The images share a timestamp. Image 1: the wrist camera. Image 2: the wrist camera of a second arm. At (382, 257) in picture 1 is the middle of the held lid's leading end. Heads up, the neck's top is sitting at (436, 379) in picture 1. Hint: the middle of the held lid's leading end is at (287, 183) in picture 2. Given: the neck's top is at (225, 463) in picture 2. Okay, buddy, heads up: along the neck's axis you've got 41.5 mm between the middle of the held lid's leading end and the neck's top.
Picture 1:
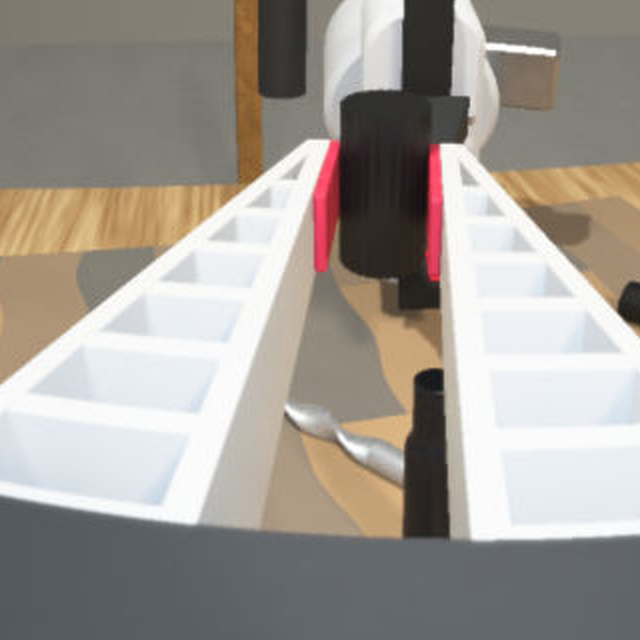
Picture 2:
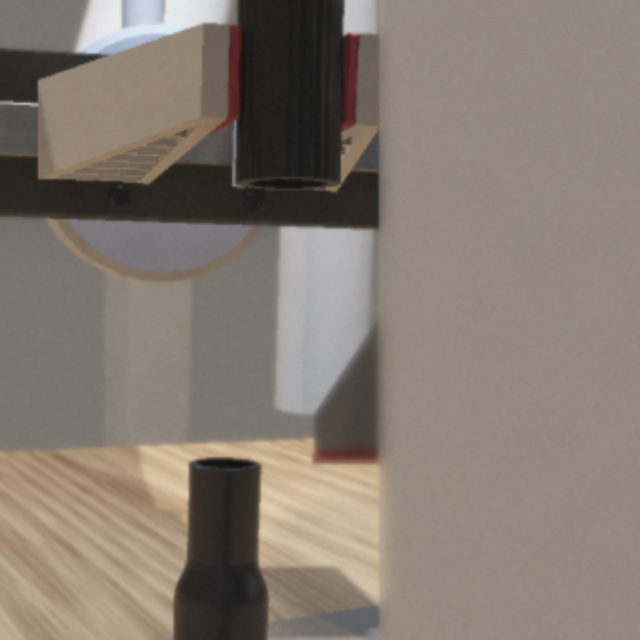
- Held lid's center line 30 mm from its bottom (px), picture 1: (385, 112)
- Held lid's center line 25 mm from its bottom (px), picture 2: (290, 19)
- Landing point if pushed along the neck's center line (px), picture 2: (278, 442)
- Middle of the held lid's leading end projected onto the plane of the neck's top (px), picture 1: (380, 427)

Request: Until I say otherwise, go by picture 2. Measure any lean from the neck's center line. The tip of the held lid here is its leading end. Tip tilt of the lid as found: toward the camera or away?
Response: As found, the tip is tilted 3° toward the camera.

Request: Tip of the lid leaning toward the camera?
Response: Yes

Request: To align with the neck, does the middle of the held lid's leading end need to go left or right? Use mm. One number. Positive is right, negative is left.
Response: -8

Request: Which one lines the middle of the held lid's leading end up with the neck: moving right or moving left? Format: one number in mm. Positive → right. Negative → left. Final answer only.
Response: -8

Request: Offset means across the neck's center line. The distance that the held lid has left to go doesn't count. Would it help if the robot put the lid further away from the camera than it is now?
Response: No

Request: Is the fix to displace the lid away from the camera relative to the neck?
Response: No

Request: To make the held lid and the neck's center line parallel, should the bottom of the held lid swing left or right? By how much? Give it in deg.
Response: Left, 1°

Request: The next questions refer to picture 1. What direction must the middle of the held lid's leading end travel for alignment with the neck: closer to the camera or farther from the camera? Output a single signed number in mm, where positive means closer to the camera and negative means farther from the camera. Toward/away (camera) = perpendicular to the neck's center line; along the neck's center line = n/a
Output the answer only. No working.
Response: -19

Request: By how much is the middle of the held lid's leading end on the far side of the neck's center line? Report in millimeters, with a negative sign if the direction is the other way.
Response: -19
